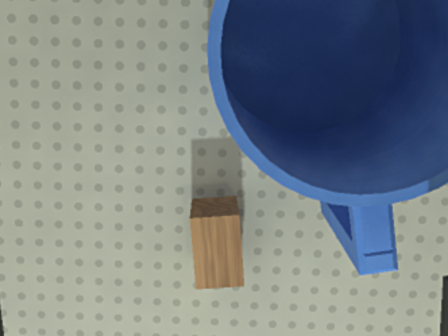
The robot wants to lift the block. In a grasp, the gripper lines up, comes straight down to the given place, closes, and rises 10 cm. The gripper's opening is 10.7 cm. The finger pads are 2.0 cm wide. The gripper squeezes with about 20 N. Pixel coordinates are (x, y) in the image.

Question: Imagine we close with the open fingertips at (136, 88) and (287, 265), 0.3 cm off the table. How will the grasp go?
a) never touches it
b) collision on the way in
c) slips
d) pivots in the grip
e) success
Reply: c
